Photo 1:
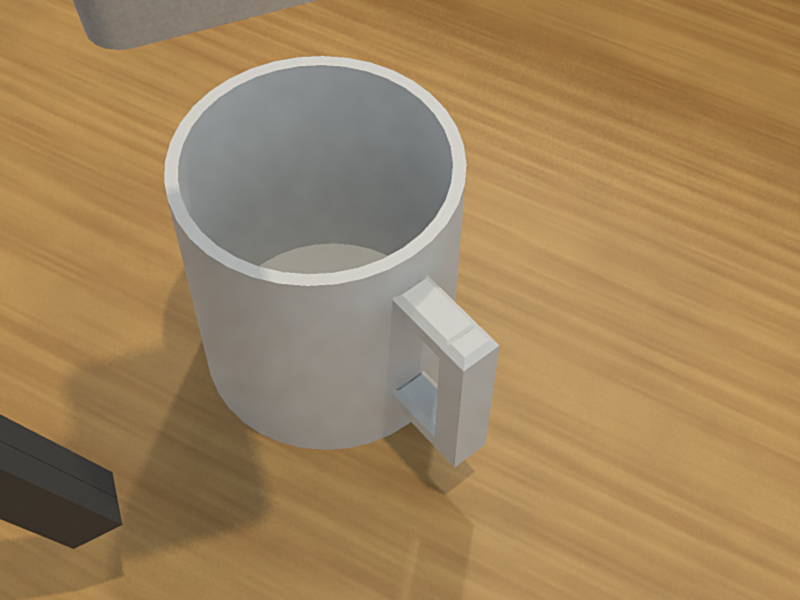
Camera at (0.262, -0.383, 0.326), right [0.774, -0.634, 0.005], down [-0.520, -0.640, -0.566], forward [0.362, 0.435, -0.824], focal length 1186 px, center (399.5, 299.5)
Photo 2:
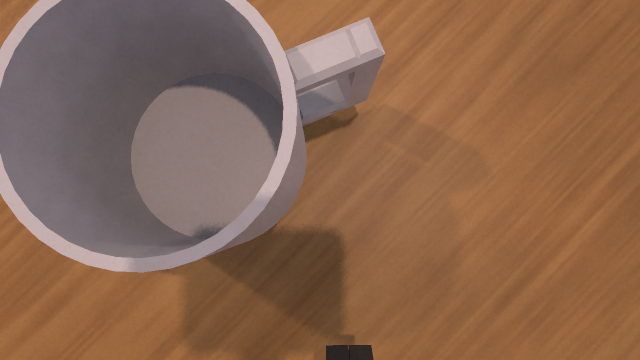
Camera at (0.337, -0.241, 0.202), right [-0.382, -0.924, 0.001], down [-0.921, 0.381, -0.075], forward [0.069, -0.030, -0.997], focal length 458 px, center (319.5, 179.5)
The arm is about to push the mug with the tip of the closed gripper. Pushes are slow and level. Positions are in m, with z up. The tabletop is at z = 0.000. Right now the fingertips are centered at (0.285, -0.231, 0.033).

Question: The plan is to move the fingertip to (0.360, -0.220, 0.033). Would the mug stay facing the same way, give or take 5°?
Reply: Yes.
